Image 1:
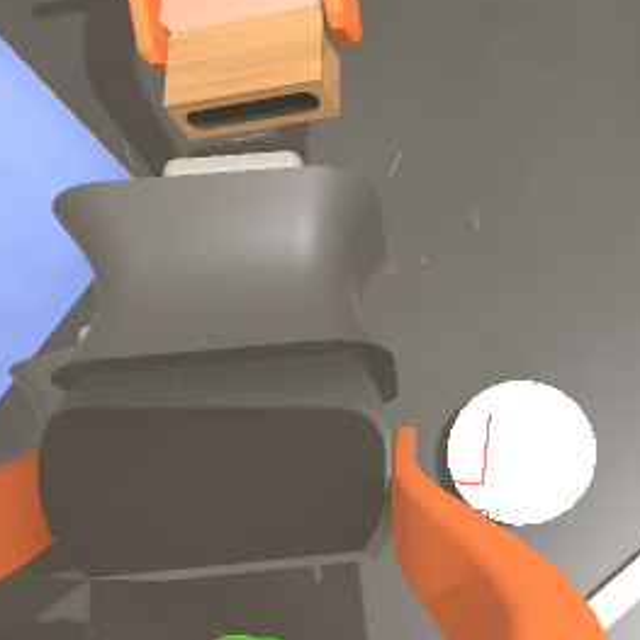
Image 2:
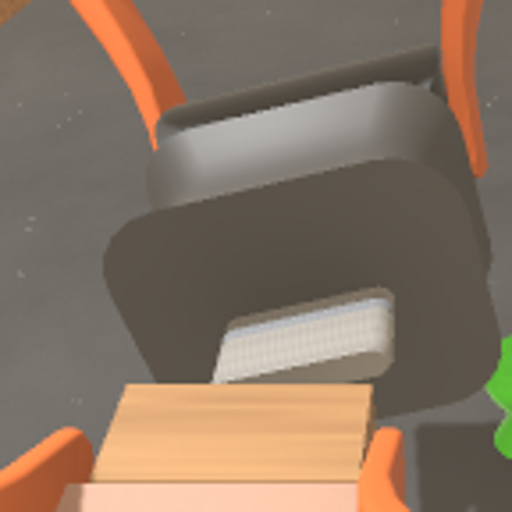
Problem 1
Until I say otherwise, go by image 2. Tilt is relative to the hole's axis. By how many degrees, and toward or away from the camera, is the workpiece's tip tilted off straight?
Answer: 5 degrees, toward the camera.
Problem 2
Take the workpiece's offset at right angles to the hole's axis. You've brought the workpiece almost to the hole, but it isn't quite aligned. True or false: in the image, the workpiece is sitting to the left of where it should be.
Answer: False
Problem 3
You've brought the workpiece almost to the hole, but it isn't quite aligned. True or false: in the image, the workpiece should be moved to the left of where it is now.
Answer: True
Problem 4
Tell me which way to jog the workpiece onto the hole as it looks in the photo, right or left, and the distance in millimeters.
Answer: Left, 5.0 millimeters
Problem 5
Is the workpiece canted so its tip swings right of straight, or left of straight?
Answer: Right
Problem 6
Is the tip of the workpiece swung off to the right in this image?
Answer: Yes.
